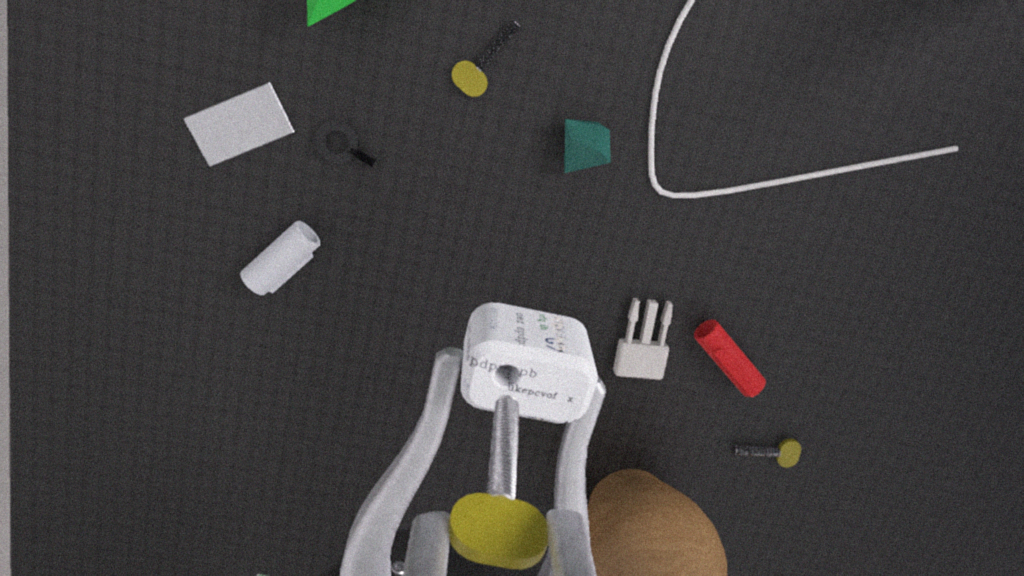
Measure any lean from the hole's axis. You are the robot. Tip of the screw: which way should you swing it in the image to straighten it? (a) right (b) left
b
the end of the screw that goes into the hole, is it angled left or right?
right
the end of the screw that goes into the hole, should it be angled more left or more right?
left
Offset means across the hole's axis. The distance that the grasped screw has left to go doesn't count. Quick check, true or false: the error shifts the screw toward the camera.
True
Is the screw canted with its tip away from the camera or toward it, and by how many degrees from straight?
Tip toward the camera, 7°
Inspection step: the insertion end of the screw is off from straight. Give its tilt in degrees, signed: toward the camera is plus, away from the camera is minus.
7°
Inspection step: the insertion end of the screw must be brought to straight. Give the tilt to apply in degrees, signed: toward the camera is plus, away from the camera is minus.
-7°
